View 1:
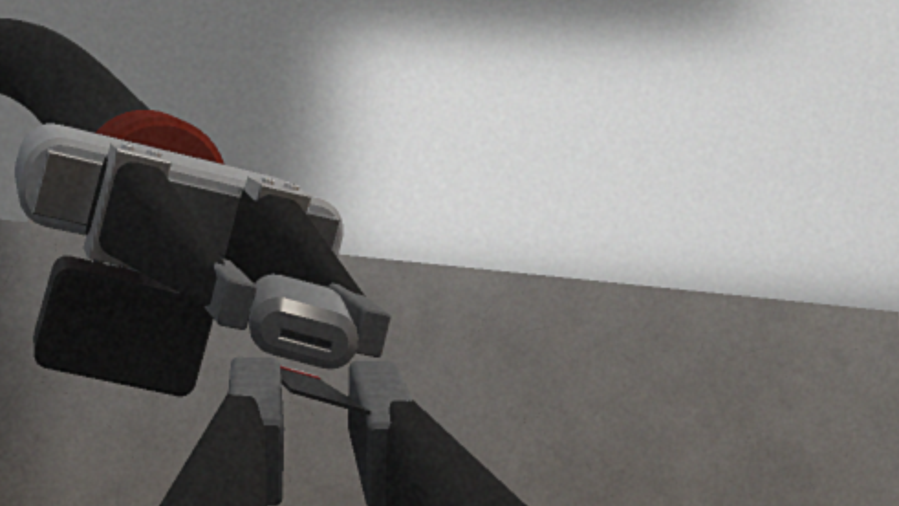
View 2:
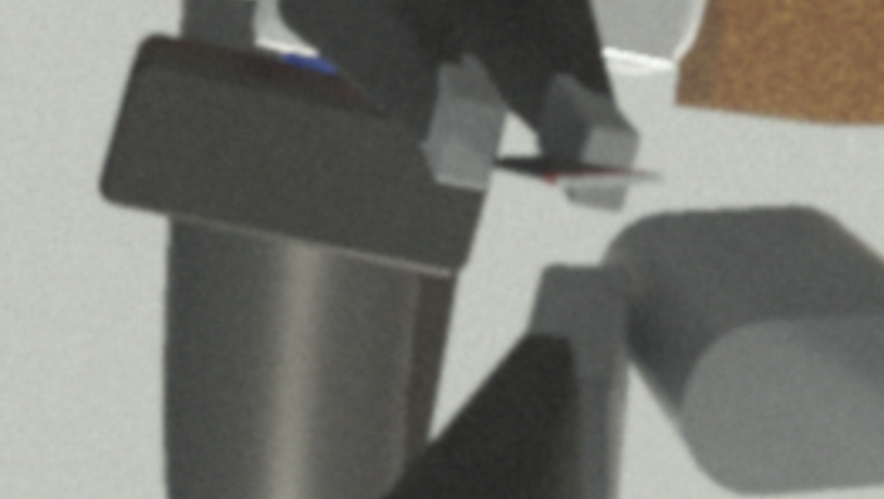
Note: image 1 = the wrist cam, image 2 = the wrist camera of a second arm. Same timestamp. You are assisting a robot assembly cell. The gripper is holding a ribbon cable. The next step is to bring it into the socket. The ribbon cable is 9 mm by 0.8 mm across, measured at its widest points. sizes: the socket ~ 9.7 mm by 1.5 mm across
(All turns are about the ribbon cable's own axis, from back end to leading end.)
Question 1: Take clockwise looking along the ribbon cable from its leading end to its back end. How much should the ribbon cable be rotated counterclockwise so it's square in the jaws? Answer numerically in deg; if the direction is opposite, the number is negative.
-14
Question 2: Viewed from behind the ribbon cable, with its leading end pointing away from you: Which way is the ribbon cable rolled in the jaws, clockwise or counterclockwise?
clockwise
